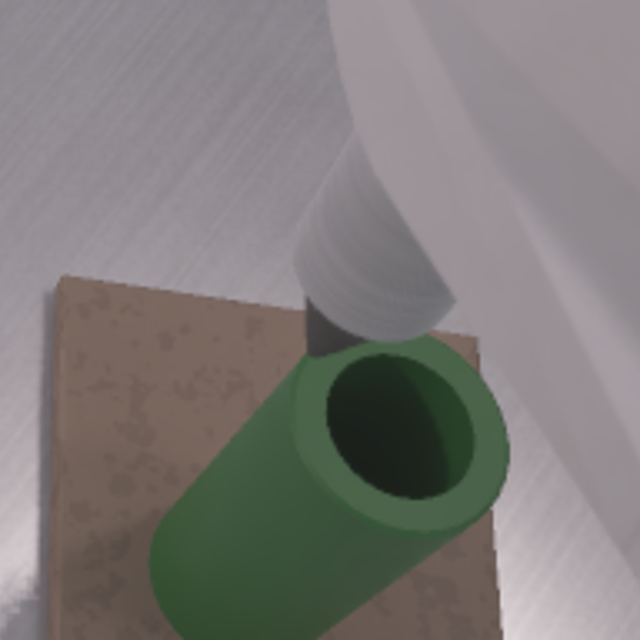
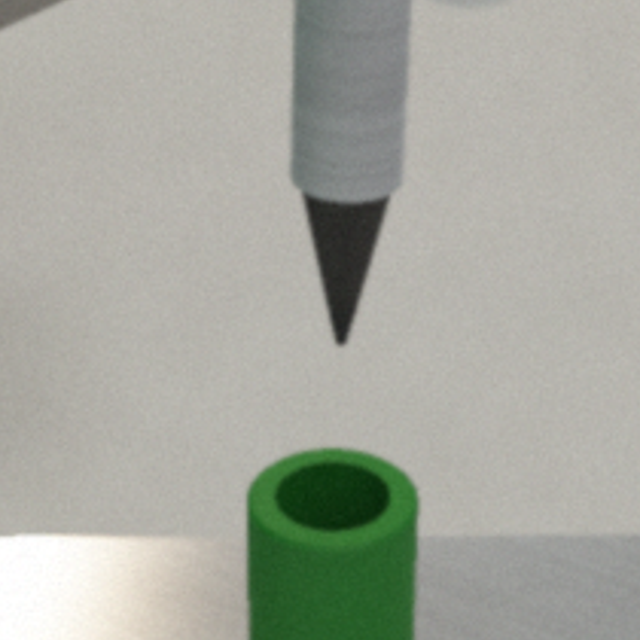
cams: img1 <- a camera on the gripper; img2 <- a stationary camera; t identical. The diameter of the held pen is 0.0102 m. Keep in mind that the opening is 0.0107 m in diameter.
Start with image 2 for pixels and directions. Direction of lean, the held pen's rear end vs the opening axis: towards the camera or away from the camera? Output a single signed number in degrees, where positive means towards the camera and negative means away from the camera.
-2
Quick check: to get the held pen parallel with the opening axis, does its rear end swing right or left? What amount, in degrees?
1 degree left
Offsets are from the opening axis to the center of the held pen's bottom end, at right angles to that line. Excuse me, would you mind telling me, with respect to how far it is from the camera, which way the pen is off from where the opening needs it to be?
Too far from the camera
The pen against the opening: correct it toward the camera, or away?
toward the camera
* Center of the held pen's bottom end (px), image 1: [313, 351]
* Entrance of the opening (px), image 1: [399, 425]
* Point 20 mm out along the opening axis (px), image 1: [487, 344]
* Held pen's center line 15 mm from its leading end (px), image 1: [364, 277]
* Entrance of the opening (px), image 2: [332, 496]
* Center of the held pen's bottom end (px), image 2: [340, 342]
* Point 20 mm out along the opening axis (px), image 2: [334, 313]
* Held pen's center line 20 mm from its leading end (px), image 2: [347, 149]
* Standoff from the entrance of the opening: 11 mm
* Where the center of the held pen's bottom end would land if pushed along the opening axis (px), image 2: [339, 439]
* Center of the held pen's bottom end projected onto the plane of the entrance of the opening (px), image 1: [275, 395]
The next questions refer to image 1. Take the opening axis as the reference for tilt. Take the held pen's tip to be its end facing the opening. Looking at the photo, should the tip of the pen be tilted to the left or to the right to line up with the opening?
To the left.
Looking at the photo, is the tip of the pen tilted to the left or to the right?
To the right.
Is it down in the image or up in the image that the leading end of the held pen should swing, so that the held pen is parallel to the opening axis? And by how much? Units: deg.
2 degrees up
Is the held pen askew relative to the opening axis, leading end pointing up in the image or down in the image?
Down
